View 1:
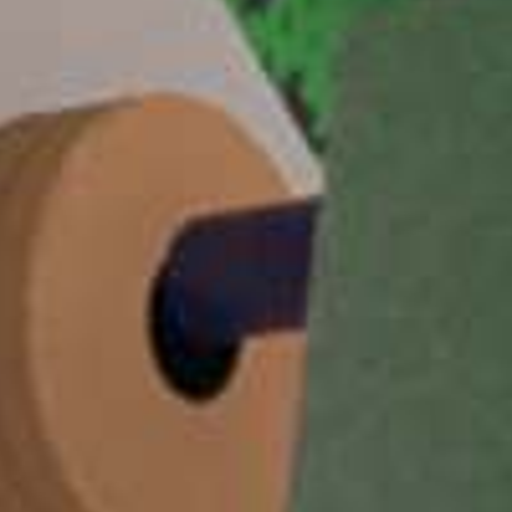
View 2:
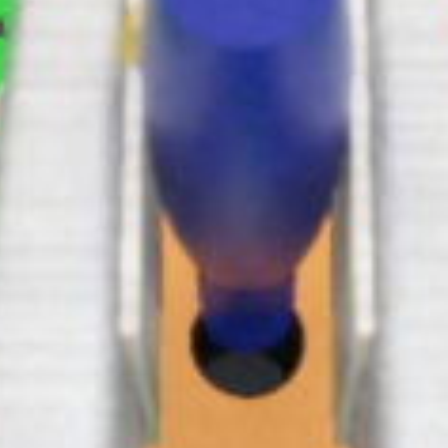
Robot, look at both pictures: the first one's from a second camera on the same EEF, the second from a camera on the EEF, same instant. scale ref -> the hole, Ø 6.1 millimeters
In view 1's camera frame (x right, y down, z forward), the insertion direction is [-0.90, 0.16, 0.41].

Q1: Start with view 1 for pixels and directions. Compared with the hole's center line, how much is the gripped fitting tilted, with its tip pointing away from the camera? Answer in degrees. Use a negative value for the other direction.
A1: 1
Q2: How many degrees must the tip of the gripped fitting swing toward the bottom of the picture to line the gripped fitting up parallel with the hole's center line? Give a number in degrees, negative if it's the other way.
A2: -1
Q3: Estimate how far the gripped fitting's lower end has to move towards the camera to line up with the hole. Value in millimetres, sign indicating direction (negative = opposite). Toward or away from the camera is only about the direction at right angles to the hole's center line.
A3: 0.6
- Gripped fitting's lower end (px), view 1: [204, 280]
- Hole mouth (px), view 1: [196, 324]
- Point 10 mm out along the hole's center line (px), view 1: [394, 299]
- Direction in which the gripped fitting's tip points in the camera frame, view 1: [-0.89, 0.19, 0.42]
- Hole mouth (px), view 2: [247, 340]
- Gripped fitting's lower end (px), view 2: [246, 307]
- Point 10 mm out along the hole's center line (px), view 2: [251, 298]
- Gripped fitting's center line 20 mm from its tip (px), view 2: [246, 202]
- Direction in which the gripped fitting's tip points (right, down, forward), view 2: [0.00, 0.41, 0.91]
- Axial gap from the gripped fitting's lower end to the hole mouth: 0.2 mm
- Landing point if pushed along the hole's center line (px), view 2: [246, 308]
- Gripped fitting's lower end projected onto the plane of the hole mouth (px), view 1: [199, 280]
